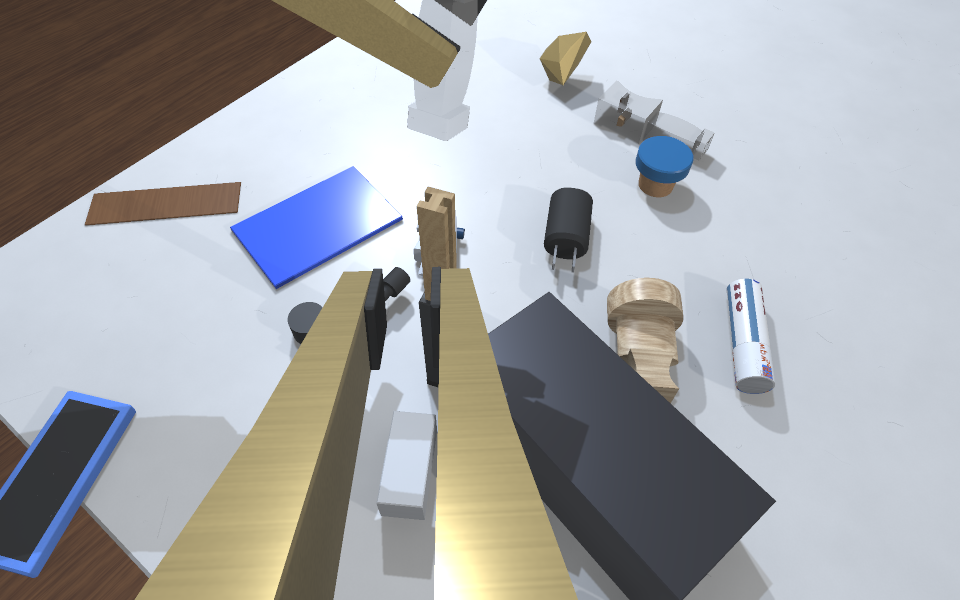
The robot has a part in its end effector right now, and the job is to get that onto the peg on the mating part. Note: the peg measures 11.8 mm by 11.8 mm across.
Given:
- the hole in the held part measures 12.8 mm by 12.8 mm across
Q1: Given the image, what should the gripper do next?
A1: Swing the part's back end 8° to the left and 16° toward the viewer, pivoting on its leading end. Twist it 8° anticlockwise, as seen from its back end. Move the part 2 mm to the left and 4 mm toward the viewer. Then guide it straight on.

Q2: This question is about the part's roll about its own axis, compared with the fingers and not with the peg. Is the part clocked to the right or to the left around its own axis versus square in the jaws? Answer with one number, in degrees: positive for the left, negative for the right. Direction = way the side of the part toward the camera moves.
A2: +11
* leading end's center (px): (437,128)
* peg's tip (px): (435,199)
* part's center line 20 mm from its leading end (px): (443,72)
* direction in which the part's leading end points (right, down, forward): [-0.14, 0.78, 0.61]
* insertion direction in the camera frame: [-0.02, 0.58, 0.82]
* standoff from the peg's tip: 33 mm
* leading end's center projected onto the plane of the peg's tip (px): (440,192)
